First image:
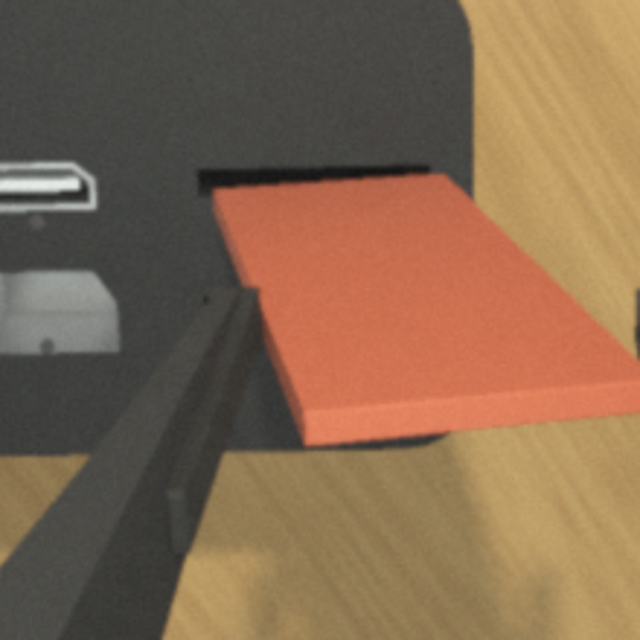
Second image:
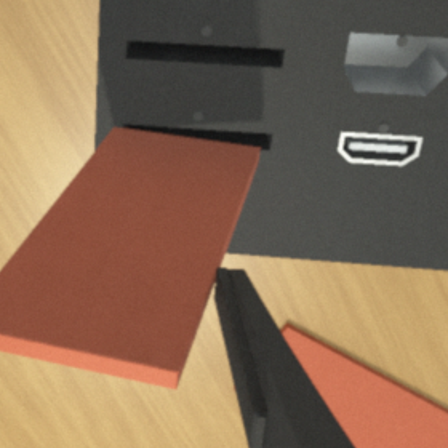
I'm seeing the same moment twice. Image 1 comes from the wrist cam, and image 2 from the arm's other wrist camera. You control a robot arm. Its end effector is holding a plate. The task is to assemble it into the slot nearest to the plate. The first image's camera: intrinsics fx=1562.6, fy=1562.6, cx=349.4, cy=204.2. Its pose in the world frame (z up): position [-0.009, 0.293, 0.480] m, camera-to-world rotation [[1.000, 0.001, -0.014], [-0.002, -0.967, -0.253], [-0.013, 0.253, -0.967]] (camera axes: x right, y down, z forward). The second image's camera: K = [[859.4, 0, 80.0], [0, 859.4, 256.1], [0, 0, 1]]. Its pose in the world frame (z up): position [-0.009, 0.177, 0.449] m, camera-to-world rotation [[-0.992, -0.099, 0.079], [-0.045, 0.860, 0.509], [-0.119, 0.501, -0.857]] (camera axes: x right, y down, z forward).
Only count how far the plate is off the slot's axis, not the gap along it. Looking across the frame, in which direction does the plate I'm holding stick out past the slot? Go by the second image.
To the left.
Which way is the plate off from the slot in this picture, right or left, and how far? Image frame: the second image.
Left, 2 mm
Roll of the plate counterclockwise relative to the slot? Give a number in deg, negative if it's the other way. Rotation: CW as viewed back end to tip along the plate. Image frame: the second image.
0
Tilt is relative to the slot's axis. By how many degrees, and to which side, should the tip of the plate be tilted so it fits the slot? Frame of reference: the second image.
11° to the left
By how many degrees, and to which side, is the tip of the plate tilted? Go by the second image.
11° to the right
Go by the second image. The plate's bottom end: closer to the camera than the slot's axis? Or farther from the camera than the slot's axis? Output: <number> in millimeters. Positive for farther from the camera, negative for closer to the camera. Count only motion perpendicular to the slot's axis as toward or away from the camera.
-1
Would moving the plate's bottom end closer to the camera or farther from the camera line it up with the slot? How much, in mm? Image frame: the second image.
Farther, 1 mm
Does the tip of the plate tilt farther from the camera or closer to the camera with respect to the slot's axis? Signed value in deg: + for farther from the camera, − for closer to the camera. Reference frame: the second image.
1
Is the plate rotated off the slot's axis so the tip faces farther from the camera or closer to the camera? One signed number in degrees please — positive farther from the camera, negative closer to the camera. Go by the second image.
1
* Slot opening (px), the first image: (314, 180)
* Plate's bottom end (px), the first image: (330, 192)
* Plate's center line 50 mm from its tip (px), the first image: (417, 316)
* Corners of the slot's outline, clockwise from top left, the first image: (196, 169), (431, 164), (431, 192), (198, 197)
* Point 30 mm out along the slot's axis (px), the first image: (304, 244)
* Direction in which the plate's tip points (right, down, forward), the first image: [-0.18, -0.25, 0.95]
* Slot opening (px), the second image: (196, 137)
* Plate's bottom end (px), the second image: (185, 143)
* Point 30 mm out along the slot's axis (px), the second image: (195, 202)
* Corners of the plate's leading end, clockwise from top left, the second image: (114, 126), (260, 147), (258, 161), (113, 140)
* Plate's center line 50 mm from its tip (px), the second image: (116, 263)
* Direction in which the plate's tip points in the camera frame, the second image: [0.31, -0.47, 0.83]
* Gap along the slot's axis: 5 mm
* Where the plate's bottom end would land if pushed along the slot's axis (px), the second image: (185, 134)
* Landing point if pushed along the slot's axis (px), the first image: (331, 183)
